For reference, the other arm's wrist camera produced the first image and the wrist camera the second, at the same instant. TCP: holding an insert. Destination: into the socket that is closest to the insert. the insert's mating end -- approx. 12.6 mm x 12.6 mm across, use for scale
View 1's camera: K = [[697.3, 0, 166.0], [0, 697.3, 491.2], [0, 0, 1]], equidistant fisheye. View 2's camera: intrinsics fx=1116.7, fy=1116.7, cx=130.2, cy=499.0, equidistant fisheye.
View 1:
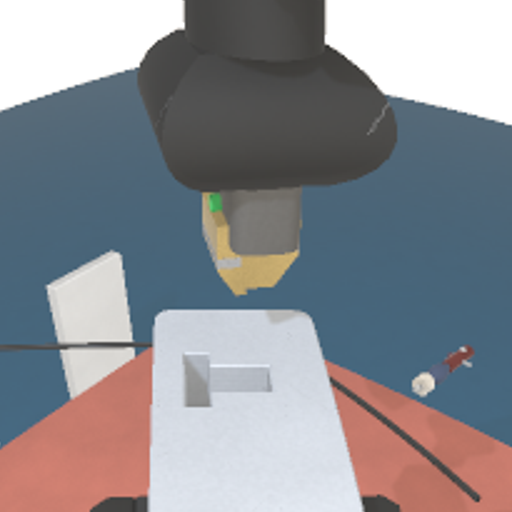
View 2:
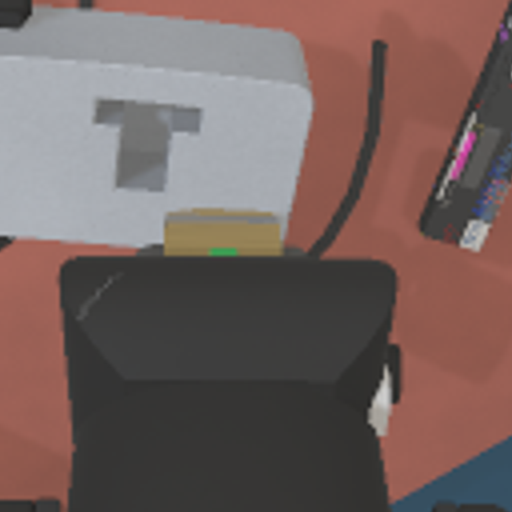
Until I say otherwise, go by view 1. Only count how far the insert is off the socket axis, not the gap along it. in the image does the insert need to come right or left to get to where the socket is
left
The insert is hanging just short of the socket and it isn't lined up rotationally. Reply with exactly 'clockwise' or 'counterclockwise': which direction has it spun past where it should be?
counterclockwise
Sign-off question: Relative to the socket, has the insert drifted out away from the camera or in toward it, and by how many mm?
Out away from the camera, 9.9 mm
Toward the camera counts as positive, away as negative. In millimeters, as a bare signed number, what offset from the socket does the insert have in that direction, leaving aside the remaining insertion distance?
-9.9
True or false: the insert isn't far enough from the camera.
False
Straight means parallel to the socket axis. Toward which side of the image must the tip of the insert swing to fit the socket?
Left
